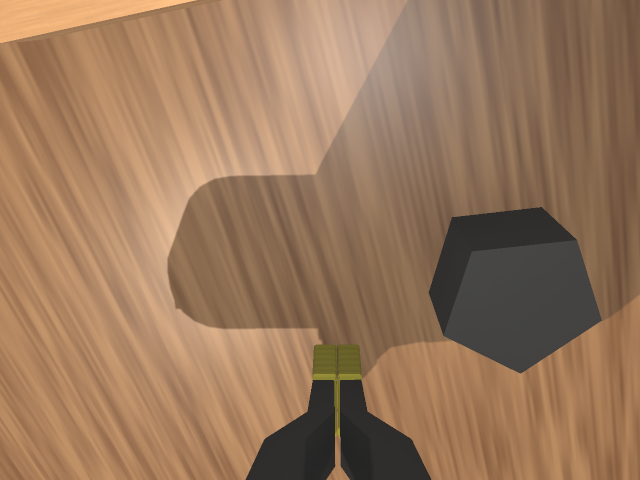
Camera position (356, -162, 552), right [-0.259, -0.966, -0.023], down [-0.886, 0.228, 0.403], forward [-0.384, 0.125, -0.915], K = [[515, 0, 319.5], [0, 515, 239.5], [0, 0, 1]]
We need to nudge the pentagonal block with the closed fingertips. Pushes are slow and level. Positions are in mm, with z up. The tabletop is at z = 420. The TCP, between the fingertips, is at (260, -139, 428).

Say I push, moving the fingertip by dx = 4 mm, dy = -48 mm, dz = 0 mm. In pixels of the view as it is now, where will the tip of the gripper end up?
(497, 331)

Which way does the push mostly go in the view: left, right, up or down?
right

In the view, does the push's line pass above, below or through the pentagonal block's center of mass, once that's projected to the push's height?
Below it

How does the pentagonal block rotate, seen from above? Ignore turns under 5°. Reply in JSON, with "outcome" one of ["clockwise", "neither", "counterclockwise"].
{"outcome": "counterclockwise"}
